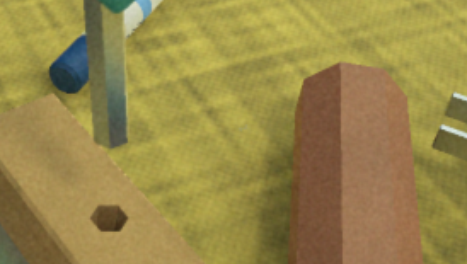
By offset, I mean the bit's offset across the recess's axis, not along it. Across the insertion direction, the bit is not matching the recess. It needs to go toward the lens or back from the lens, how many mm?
Back from the lens, 1.2 mm.
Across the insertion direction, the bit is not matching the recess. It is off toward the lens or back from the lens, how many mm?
Toward the lens, 1.2 mm.
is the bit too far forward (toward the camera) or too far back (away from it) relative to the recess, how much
too far forward, 1.2 mm
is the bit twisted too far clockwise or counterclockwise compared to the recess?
counterclockwise
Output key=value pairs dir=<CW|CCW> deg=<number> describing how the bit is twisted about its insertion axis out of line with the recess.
dir=CCW deg=21
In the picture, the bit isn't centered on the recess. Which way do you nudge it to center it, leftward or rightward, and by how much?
Rightward, 0.8 mm
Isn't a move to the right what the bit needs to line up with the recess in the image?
Yes
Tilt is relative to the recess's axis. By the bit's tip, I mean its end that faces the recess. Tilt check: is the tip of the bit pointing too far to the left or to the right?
right
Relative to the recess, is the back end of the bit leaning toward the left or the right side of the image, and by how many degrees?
Toward the left side, 6 degrees
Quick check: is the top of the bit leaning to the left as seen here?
Yes.
